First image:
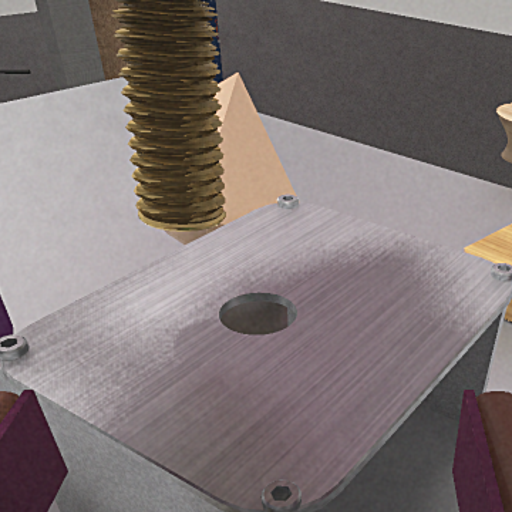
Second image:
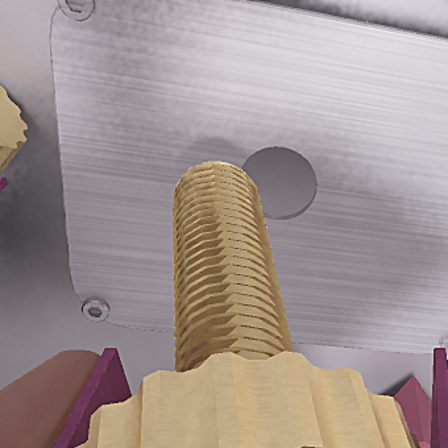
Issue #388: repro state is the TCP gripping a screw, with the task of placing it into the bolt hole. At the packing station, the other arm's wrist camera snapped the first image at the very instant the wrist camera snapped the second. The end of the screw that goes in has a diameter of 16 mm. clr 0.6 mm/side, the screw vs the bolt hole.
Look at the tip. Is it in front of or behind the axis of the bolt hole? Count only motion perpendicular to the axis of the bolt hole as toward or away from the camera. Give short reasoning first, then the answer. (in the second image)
The second image: tip at (217, 200), bolt hole at (278, 184)
The first image: tip at (182, 217), bolt hole at (258, 312)
Let g be the gap along the axis, d the offset away from the second image's camera, and s the offset to the right in the second image
s ≈ -11.9 mm
In the second image it looks 3.2 mm out along the axis: 0.4 g + 0.91 d + 0.08 s = 3.2
In the first image it looks 17.8 mm out along the axis: 0.84 g - 0.35 d + 0.41 s = 17.8
Solving: g = 24.4 mm, d = -6.2 mm
Answer: in front
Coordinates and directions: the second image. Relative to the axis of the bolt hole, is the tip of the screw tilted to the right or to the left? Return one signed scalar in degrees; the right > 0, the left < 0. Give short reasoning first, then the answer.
Tip at (217, 200)
50 mm back along its center line: (235, 361)
If it were straight, that would be at (195, 363)
The difference has a component of 40.5 px to the right
At about 7.69 px/mm, that's 40.5 / 7.69 = 5.3 mm
Its back end leans asin(5.3 / 50) = 6° that way, so its tip points to the left
Answer: -6
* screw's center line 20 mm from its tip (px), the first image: (172, 95)
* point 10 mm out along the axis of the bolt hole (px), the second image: (278, 204)
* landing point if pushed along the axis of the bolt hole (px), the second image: (223, 150)
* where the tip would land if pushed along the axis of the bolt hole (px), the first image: (199, 328)
